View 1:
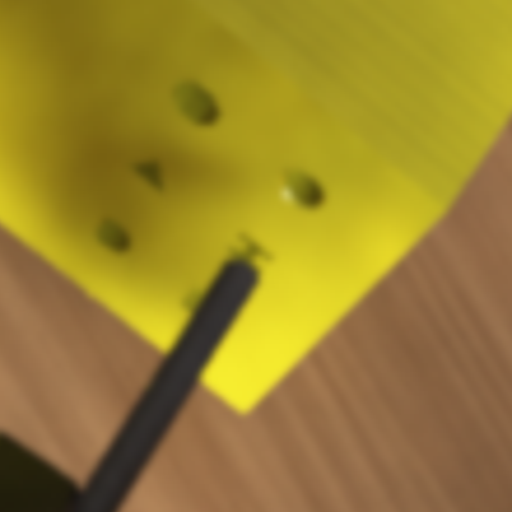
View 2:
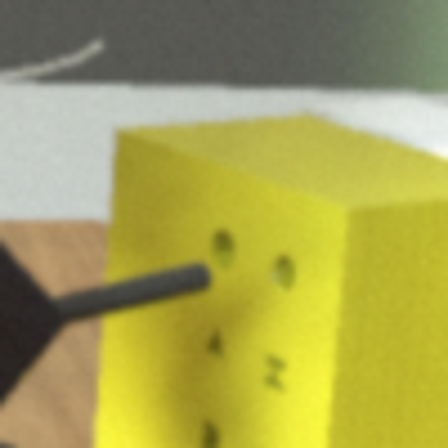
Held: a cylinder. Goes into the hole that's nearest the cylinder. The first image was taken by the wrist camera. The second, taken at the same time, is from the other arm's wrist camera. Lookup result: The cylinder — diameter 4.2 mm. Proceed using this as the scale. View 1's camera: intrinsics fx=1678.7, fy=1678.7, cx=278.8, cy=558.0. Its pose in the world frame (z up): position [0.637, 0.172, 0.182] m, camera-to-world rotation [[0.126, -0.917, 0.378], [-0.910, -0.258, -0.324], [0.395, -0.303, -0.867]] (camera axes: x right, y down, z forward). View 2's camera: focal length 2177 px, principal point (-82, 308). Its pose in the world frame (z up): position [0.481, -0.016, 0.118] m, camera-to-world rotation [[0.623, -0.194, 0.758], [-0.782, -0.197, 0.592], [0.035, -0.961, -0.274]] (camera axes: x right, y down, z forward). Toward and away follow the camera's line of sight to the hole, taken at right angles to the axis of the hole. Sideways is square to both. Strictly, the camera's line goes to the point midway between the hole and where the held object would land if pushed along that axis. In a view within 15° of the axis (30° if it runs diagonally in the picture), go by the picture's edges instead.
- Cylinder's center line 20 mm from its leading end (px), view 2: (83, 305)
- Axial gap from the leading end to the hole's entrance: 13 mm
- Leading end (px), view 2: (204, 275)
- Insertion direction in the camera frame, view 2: [0.88, -0.10, 0.46]
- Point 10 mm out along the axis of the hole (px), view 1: (255, 252)
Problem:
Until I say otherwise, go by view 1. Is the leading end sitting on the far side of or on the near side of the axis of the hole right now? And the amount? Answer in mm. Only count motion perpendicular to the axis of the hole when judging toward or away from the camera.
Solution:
Near side, 1 mm
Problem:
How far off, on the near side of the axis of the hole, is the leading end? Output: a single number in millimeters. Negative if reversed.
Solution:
1
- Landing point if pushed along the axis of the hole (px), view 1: (305, 186)
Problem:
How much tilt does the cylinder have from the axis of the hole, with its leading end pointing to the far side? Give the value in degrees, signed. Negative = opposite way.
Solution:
-5
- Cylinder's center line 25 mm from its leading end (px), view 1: (122, 464)
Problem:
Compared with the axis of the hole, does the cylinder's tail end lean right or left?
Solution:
Right
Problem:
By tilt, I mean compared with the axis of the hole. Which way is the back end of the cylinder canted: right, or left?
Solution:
It's canted right.
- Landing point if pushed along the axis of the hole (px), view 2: (284, 267)
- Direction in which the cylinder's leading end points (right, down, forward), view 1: [0.45, -0.80, 0.39]
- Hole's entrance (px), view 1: (302, 190)
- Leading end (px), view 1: (243, 269)
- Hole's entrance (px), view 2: (283, 273)
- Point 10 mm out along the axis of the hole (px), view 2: (223, 280)
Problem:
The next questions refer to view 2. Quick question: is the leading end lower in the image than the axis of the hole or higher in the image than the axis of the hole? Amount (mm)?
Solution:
Higher, 1 mm
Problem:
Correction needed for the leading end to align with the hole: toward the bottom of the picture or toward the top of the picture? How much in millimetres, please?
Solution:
Down, 1 mm
